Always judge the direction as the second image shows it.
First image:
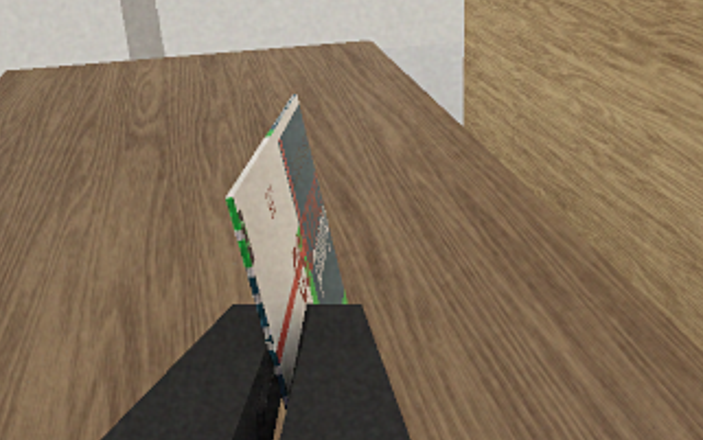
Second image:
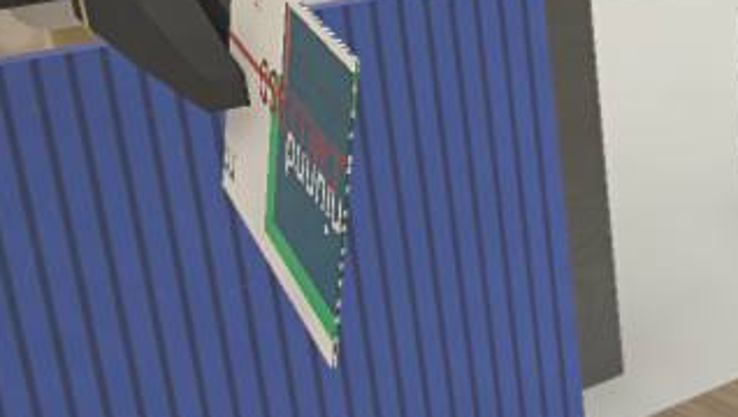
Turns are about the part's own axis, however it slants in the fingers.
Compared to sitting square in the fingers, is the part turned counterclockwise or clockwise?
clockwise
